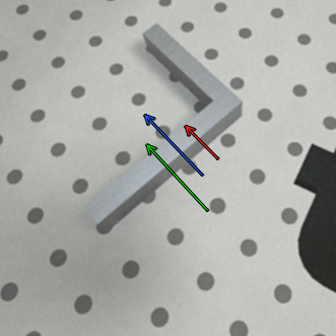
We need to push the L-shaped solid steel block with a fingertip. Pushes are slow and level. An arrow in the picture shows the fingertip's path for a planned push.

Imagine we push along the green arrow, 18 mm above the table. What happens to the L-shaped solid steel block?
It slides, and turns clockwise by about 20° (seen from above).
